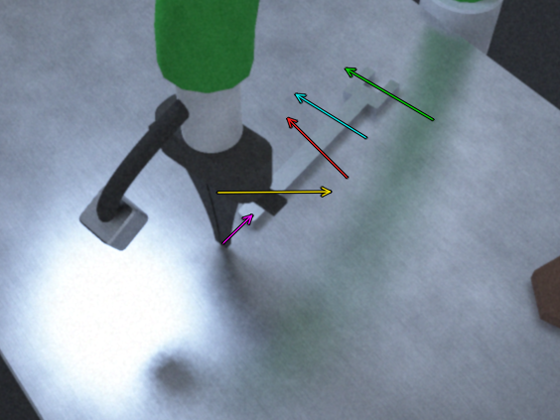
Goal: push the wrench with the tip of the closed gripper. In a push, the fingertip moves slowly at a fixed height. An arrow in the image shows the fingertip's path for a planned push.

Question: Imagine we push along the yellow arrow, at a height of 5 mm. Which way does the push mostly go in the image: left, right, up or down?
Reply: right

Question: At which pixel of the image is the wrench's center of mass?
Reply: (325, 138)

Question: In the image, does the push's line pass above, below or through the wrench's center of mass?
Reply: Below it

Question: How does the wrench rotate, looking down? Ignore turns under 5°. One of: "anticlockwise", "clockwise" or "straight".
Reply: anticlockwise
